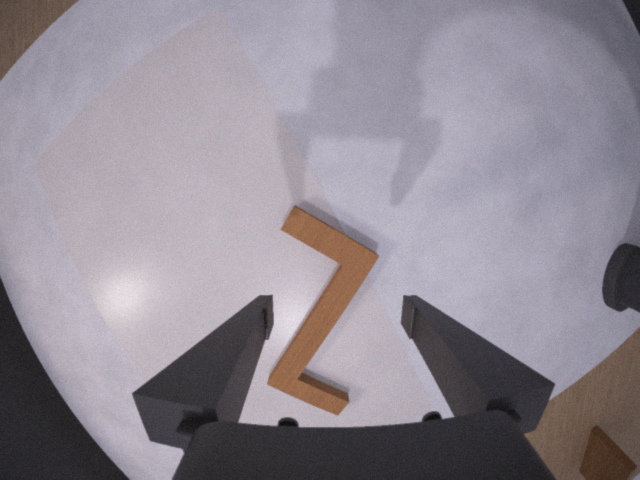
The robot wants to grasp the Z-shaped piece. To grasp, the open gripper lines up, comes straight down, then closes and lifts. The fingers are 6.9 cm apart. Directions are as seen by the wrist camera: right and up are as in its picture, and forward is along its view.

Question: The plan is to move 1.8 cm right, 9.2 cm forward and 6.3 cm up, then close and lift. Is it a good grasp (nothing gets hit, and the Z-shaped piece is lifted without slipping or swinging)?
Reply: No

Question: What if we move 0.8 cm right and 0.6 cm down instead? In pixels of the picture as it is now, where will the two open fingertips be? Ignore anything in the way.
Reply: (289, 319) and (415, 318)

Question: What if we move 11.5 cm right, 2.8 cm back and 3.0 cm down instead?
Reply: (493, 369) and (579, 350)

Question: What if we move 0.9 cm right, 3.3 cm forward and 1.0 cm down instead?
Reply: (295, 313) and (401, 312)

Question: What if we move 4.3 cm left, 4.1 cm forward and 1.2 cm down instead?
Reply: (222, 310) and (322, 313)

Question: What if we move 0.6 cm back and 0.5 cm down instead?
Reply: (272, 321) and (404, 321)

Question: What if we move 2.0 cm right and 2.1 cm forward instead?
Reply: (311, 301) and (423, 300)

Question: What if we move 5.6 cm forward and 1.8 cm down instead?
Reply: (285, 316) and (380, 316)

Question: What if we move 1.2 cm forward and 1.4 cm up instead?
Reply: (276, 280) and (397, 280)
